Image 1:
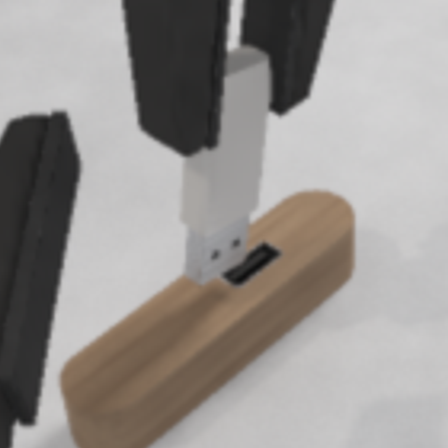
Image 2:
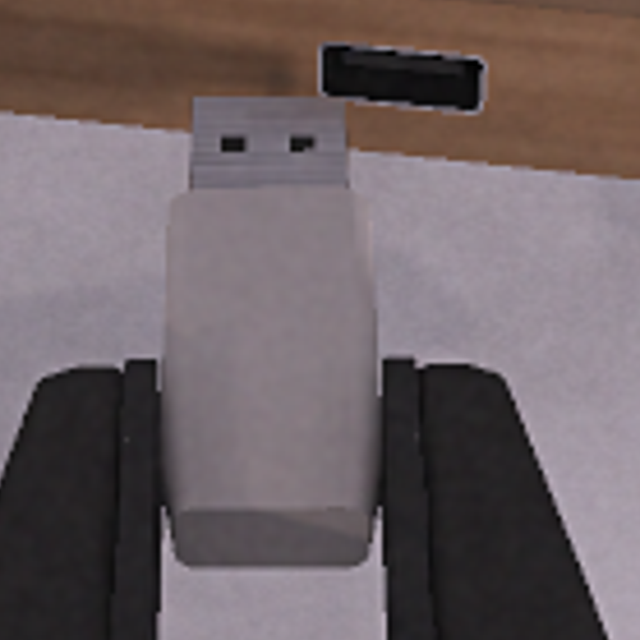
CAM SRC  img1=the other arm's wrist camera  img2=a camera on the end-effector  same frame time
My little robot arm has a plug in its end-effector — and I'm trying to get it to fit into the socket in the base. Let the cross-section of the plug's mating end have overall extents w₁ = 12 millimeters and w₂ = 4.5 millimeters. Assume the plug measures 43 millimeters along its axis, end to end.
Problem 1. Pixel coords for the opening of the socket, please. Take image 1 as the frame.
(251,264)

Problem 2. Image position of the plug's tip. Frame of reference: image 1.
(214,268)

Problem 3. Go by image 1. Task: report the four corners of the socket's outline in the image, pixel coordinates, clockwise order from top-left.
(218,275), (263,241), (283,253), (238,288)

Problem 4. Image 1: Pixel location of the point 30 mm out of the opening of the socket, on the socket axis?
(243,140)

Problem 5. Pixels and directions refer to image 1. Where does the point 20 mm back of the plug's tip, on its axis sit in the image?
(222,176)

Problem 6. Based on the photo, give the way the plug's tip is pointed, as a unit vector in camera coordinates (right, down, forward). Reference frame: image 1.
[-0.13, 0.86, 0.50]

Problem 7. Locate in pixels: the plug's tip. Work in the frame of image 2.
(268,117)

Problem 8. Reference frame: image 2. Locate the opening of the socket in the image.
(401,77)

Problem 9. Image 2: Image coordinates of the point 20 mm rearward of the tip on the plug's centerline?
(270,296)

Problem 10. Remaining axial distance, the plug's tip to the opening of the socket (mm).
6 mm

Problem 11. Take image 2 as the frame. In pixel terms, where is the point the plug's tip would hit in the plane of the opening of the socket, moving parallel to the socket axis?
(281,68)

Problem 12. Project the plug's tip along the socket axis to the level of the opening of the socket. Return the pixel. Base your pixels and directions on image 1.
(217,292)

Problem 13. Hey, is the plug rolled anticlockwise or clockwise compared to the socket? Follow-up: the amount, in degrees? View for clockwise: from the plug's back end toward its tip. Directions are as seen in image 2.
0.0°

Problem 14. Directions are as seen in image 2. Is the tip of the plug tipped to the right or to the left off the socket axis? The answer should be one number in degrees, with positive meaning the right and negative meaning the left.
-10.0

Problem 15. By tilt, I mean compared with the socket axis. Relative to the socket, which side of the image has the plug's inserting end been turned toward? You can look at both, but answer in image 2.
Left

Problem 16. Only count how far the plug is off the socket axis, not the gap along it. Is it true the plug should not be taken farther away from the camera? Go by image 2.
Yes

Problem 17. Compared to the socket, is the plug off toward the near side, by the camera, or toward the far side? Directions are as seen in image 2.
Toward the far side, 2 mm.
